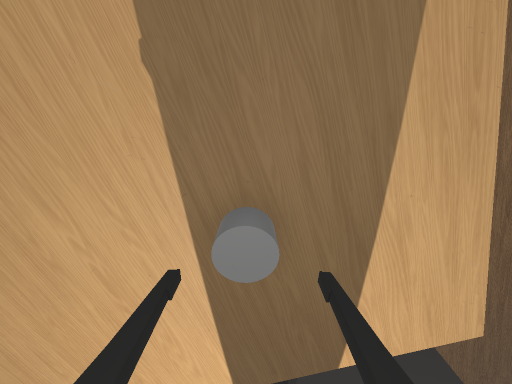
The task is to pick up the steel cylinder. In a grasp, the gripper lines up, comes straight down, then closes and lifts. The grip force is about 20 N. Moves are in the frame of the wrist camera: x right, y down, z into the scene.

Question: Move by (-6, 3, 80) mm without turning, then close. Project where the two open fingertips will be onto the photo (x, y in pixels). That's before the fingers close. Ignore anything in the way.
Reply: (205, 244) and (287, 246)

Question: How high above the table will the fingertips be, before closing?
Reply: 29 mm

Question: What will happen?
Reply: It's held firmly, and lifts cleanly.
